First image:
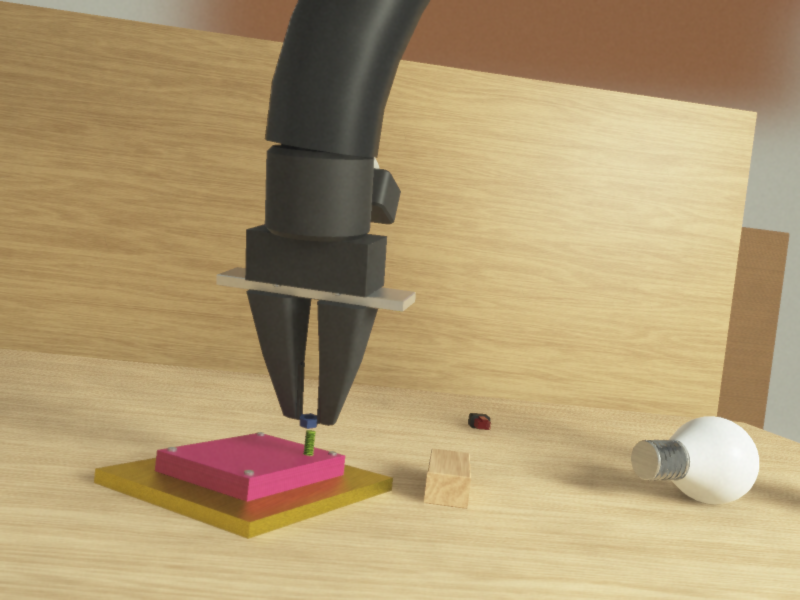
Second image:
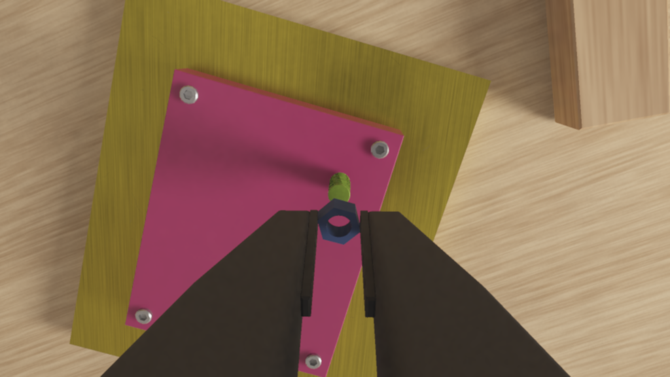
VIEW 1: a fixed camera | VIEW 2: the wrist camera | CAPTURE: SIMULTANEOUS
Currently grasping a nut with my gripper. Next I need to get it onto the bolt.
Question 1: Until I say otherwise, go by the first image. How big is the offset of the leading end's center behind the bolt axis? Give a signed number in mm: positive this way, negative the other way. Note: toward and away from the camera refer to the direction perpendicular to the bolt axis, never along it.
-4.2
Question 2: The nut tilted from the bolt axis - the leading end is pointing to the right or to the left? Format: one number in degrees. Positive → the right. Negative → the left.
4
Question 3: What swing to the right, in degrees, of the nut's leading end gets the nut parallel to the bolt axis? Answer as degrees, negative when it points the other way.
-4
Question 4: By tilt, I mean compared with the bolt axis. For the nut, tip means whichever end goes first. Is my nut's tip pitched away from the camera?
Yes.
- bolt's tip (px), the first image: [310, 431]
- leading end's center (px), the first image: [308, 425]
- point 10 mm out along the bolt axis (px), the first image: [312, 413]
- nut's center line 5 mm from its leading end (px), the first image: [309, 417]
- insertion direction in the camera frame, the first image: [-0.12, 0.99, 0.04]
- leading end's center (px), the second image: [339, 216]
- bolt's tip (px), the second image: [339, 195]
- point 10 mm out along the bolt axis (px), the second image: [338, 206]
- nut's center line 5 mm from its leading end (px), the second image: [338, 226]
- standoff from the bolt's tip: 4.1 mm
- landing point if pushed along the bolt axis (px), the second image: [339, 211]
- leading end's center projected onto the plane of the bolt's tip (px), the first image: [308, 432]
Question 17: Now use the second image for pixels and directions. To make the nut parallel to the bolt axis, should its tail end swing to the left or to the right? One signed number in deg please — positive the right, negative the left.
-2
